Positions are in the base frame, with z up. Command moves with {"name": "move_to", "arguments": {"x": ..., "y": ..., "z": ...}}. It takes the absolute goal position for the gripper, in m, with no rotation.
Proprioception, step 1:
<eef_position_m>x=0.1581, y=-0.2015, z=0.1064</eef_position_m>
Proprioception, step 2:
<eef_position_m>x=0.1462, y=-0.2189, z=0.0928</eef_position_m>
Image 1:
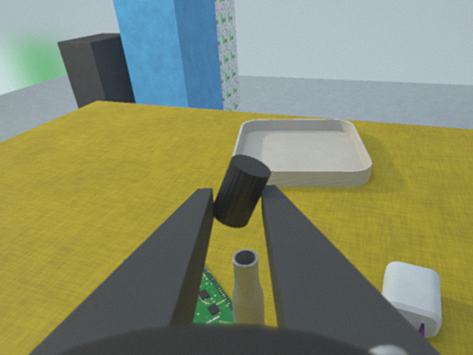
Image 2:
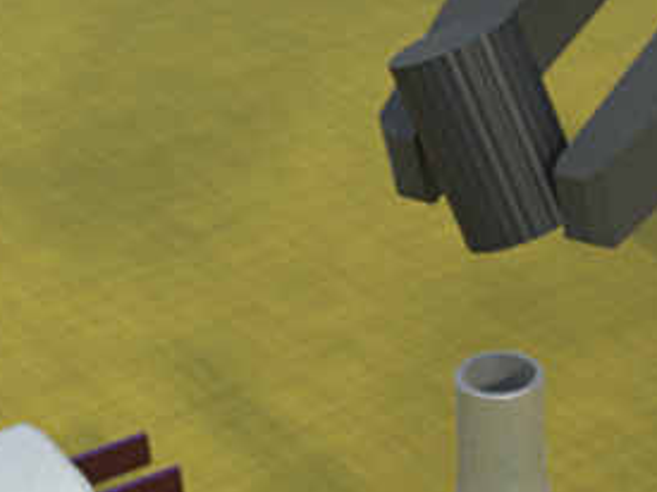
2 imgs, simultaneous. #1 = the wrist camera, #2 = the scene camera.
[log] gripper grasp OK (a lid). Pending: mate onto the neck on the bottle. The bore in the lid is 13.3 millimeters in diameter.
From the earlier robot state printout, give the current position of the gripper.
x=0.1462, y=-0.2189, z=0.0928
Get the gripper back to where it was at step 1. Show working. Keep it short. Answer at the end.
Now at x=0.1462, y=-0.2189, z=0.0928
Move by x=0.0119, y=0.0174, z=0.0136
x: 0.1462 + 0.0119 = 0.1581
y: -0.2189 + 0.0174 = -0.2015
z: 0.0928 + 0.0136 = 0.1064
Answer: {"name": "move_to", "arguments": {"x": 0.1581, "y": -0.2015, "z": 0.1064}}
